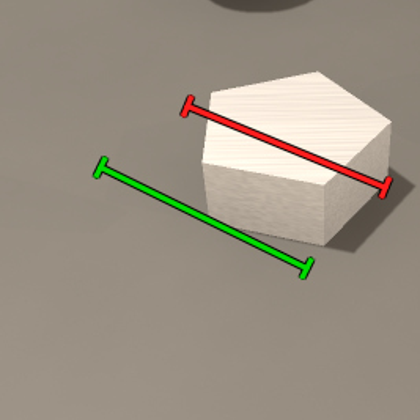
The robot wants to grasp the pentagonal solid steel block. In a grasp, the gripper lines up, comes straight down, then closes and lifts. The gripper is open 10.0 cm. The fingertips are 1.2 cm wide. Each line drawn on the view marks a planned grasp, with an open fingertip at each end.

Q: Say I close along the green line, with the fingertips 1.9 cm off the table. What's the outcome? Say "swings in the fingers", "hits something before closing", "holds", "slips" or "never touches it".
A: never touches it
